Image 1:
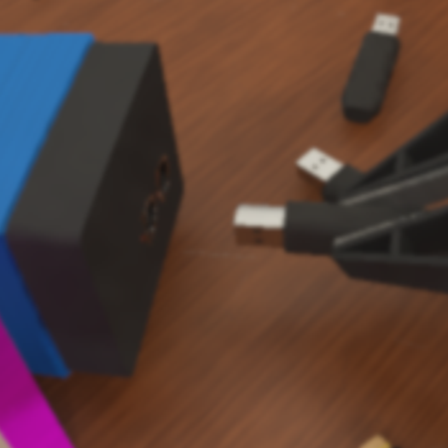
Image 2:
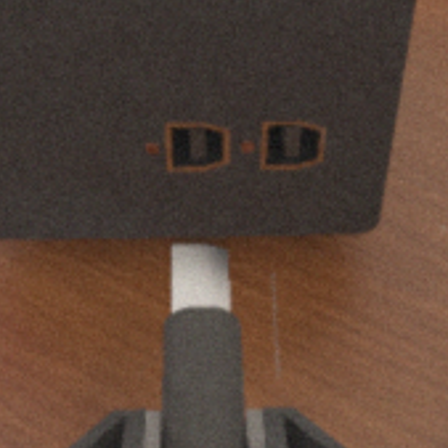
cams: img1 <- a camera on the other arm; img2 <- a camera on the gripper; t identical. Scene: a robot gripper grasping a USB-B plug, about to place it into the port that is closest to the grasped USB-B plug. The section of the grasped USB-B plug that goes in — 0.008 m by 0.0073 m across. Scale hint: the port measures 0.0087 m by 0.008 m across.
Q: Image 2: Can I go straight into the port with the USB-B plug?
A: Yes. It's lined up and straight, so slide it straight in.
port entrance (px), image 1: (150, 217)
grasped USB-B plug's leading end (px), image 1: (237, 223)
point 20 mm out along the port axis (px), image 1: (228, 222)
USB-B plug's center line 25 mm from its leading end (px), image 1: (338, 230)
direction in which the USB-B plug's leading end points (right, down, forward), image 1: [-0.99, -0.08, 0.13]
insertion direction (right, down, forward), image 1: [-0.99, -0.09, 0.14]
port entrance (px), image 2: (197, 147)
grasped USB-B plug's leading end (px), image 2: (200, 262)
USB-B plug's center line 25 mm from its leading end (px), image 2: (203, 425)
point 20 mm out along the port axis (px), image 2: (199, 249)
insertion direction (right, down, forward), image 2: [-0.01, -0.72, 0.70]
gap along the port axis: 22 mm
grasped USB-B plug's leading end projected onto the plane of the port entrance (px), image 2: (198, 147)
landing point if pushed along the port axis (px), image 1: (150, 216)
